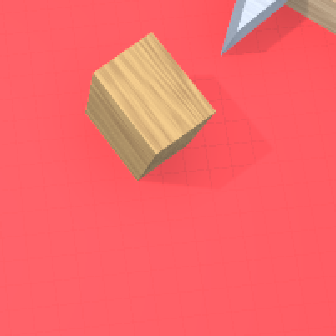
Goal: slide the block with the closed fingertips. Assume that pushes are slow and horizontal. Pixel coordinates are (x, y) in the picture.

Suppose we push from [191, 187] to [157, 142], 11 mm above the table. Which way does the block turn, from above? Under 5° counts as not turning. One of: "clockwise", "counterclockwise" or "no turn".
no turn
